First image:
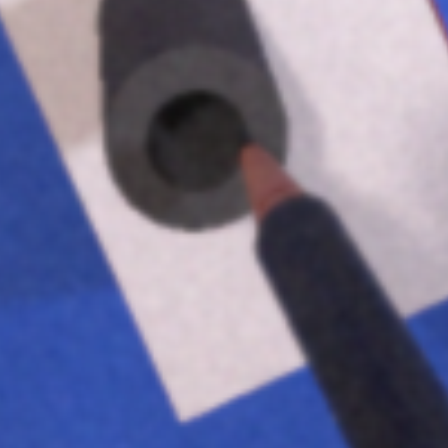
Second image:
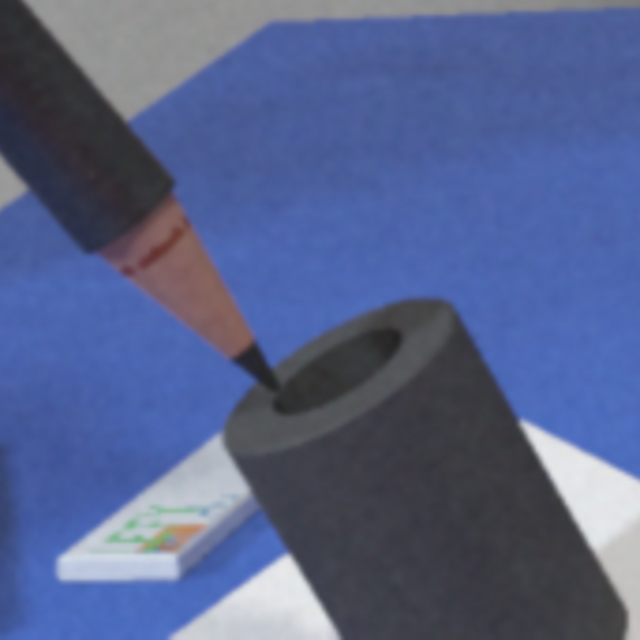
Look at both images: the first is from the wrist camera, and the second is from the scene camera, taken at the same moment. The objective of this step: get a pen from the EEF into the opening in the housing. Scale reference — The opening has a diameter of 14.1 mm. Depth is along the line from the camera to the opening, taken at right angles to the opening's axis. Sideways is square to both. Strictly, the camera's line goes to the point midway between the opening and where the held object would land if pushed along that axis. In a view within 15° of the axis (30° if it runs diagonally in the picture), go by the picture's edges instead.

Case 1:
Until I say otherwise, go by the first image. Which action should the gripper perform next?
Swing the pen's tail end 9° left and 4° towards the camera, pivoting on its leading end. Move the pen 5.8 mm left. Then push it straight in.
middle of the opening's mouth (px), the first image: (197, 141)
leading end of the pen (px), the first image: (239, 133)
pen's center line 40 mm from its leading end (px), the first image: (358, 347)
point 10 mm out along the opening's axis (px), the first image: (205, 183)
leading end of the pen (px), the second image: (276, 389)
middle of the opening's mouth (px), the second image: (337, 371)
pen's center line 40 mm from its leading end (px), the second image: (11, 77)
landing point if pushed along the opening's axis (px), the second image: (285, 405)
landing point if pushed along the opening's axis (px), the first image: (237, 126)
